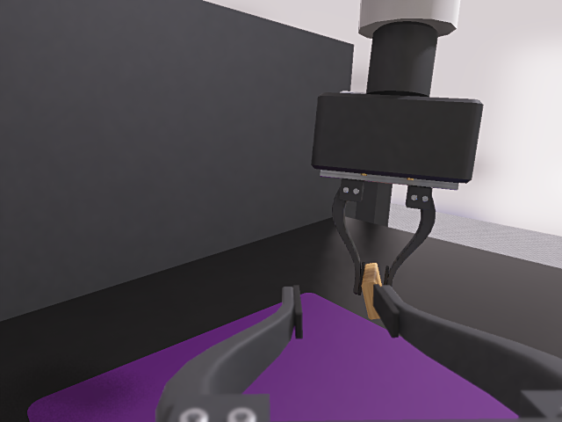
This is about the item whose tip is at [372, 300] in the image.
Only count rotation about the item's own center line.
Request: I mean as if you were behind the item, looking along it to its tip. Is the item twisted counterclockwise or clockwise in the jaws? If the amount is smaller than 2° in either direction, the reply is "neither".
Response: Clockwise
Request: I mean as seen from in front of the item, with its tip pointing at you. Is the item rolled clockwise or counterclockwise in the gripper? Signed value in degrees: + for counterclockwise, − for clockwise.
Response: +18.8
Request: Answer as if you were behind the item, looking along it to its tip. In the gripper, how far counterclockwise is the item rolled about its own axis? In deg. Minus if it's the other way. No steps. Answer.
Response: -18.8
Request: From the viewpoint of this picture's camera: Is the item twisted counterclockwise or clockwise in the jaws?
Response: Counterclockwise
